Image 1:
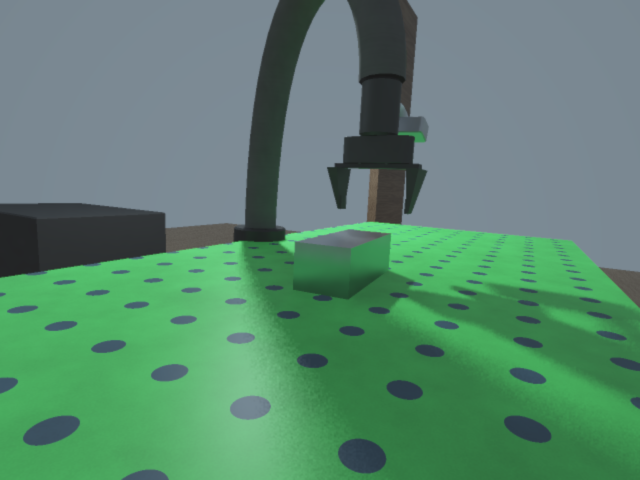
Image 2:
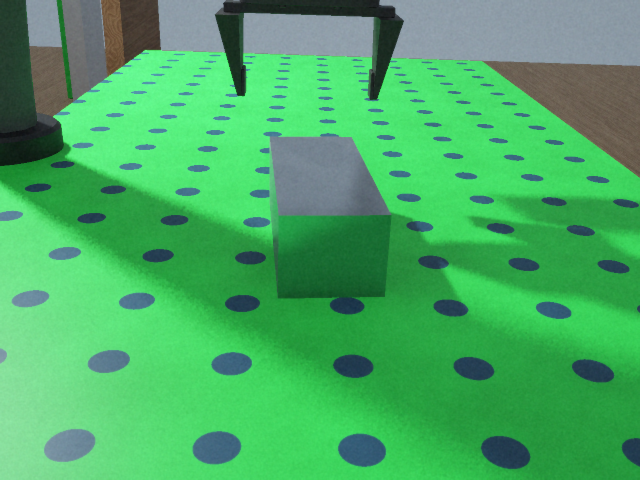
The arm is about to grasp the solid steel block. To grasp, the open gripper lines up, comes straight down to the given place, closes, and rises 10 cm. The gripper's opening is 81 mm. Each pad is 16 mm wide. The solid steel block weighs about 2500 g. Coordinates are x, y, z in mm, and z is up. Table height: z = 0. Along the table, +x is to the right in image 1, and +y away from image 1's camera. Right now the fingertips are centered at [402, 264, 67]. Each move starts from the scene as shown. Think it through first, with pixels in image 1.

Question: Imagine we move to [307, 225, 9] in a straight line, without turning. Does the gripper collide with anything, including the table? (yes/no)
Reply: Path of the gripper's tip: [373, 211] to [292, 260]
Height above the table: 67 mm to 9 mm
After 48 mm, a finger hits the solid steel block at [372, 234].
Answer: yes

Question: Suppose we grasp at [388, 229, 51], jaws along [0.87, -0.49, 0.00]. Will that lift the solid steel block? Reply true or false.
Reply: Open fingertips: [333, 224] and [399, 230]
Their height above the table: 51 mm
Way in: clear.
Between the pads: nothing. They close 6 mm short of it.
Answer: false
